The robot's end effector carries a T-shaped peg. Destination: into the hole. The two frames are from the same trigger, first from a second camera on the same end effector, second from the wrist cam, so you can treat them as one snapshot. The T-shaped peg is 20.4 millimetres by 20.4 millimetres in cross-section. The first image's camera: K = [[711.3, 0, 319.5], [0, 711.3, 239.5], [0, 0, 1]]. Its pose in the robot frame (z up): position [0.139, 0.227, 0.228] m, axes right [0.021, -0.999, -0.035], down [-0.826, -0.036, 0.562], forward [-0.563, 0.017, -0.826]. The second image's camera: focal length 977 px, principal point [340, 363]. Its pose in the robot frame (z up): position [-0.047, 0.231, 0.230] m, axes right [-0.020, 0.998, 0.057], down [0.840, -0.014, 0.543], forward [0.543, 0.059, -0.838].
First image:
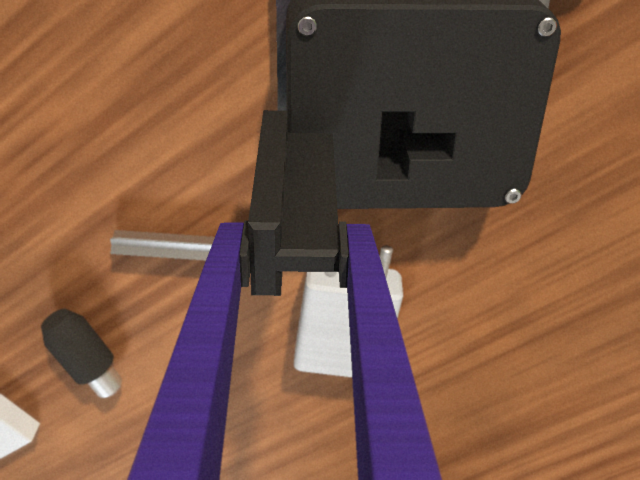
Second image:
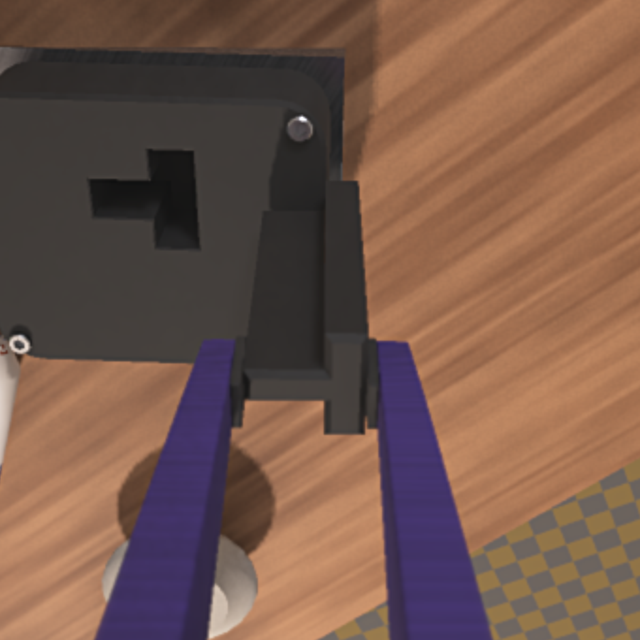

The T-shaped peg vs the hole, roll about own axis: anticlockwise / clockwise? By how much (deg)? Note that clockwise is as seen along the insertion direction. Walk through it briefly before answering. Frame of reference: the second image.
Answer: Across its tip, its midline runs from [269, 221] to [351, 222]
Matched to the hole, that would run from [269, 221] to [351, 222]
So it's rolled about 0°
=> 0°

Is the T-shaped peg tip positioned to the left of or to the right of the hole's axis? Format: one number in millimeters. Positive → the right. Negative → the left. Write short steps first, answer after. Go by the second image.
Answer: Tip at [310, 222], hole at [143, 200]
Gap along the axis ≈ 1.7 mm
Pushed straight in, it lands at [310, 218]
Its miss has a component of 165.3 px to the right
Scale that way ≈ 4.62 px/mm
Offset = 165.3 / 4.62 = 35.8 mm
=> +35.8

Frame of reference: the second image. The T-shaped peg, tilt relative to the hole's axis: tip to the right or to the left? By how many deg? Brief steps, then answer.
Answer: Tip at [310, 222]
50 mm back along its center line: [306, 345]
If it were straight, that would be at [294, 342]
The difference has a component of 12.3 px to the right
At about 5.67 px/mm, that's 12.3 / 5.67 = 2.2 mm
Its rear end leans asin(2.2 / 50) = 3° that way, so its tip points to the left
=> Left, 3°
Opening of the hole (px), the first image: [417, 146]
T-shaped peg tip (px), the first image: [298, 140]
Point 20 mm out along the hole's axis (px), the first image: [428, 178]
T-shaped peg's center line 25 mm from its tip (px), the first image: [297, 181]
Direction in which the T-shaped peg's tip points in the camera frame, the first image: [-0.01, -0.55, 0.83]
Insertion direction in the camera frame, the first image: [-0.05, -0.56, 0.82]
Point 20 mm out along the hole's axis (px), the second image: [123, 240]
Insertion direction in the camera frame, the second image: [0.03, -0.54, 0.84]
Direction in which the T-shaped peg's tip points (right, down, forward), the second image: [-0.01, -0.55, 0.83]
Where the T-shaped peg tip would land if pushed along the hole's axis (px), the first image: [298, 138]
